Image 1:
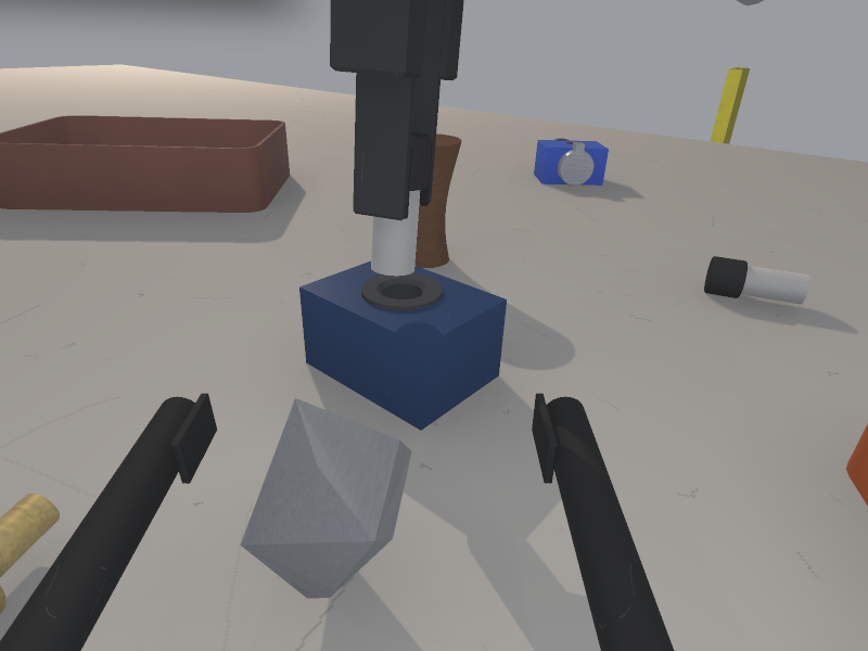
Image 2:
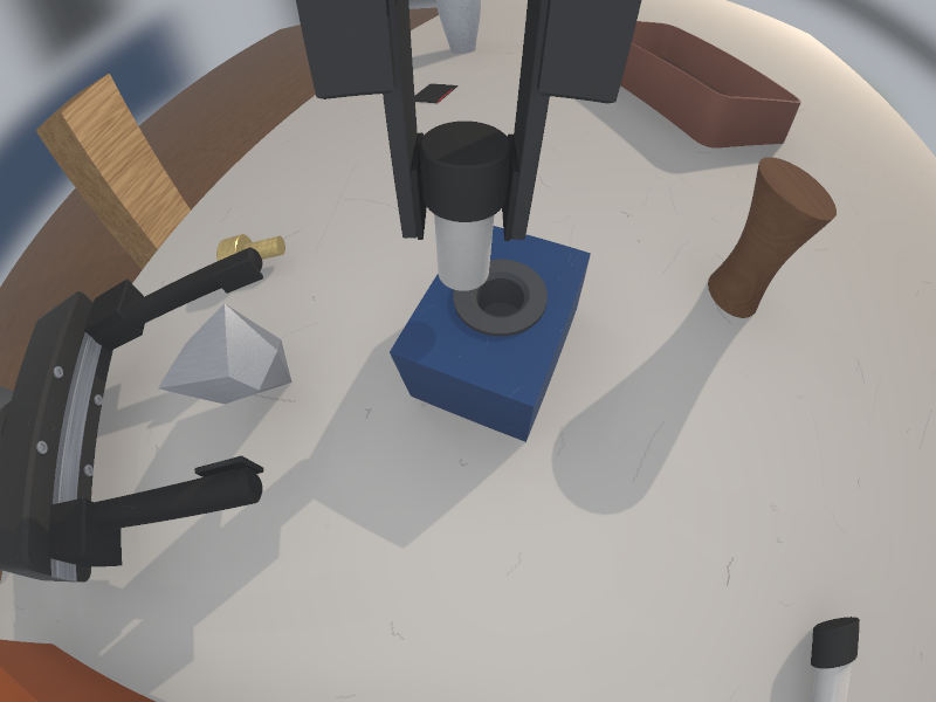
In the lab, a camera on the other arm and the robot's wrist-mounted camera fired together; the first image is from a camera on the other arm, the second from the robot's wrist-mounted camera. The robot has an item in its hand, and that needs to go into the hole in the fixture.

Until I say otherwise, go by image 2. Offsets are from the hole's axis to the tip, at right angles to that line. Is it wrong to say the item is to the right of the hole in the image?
Yes
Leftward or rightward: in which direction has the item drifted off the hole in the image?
Leftward
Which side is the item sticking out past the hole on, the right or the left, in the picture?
left
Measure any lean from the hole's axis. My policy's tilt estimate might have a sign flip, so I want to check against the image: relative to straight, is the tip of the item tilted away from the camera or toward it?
The tip is tilted away from the camera.
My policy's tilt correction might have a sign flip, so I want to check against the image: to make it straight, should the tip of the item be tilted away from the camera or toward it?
The tip should be tilted toward the camera.
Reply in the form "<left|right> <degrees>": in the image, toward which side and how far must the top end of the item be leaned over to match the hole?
left 5
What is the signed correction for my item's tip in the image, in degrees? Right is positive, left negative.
5°
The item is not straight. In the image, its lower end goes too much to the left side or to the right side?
left
